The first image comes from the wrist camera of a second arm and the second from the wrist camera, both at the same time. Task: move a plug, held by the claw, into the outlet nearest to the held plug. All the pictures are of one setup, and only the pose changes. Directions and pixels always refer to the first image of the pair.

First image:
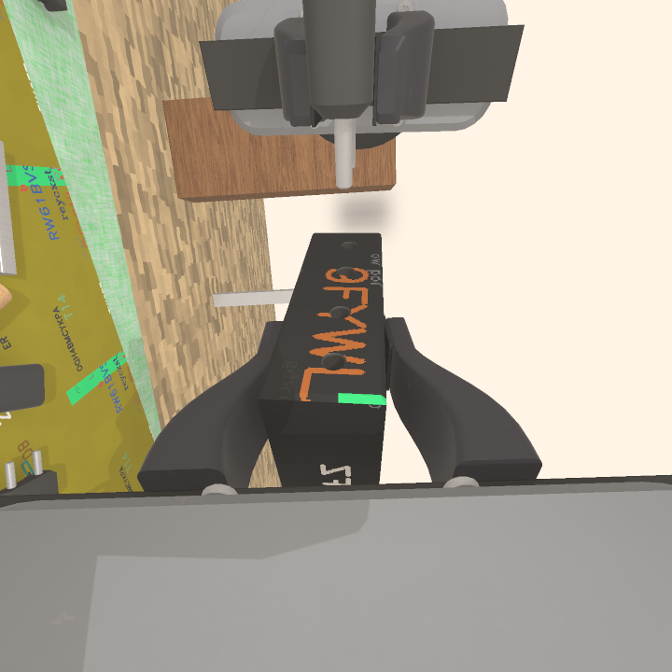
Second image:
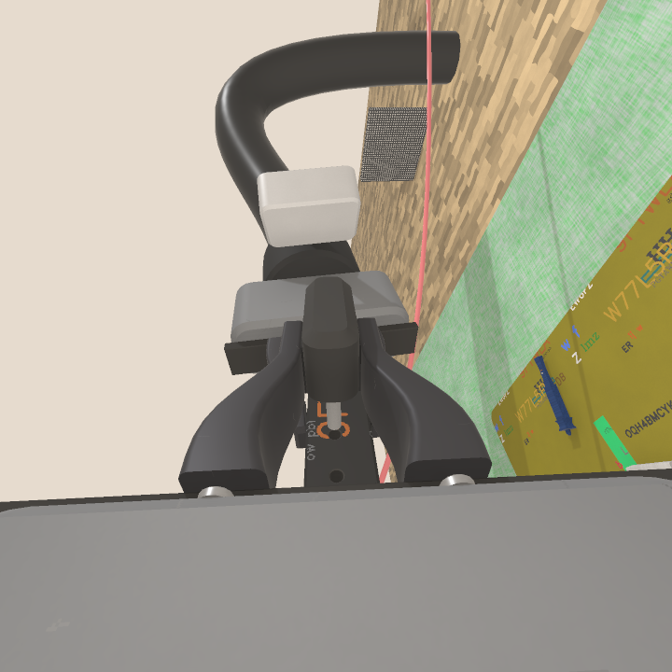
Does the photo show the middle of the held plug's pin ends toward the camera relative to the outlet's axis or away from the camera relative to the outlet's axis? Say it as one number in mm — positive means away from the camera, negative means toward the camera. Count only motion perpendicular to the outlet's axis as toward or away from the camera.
0.0

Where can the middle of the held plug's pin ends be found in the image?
(346, 177)

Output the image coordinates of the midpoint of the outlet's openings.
(347, 257)

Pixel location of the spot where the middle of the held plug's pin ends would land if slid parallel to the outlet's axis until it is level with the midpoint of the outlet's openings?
(347, 257)

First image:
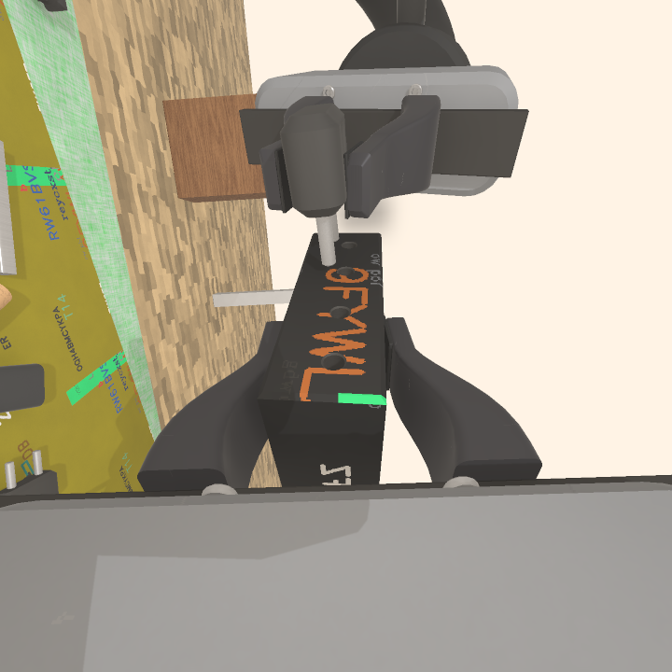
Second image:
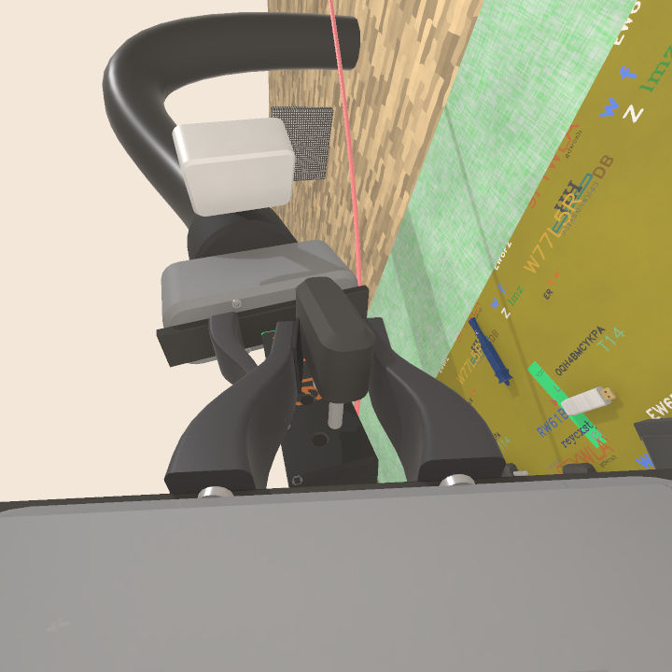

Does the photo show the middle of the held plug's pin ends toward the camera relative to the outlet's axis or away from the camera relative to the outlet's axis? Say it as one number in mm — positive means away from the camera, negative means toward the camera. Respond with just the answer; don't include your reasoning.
-1.5

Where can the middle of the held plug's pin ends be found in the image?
(331, 251)

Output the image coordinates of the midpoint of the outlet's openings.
(347, 257)

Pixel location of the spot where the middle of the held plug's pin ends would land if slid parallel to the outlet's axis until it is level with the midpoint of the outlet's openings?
(331, 259)
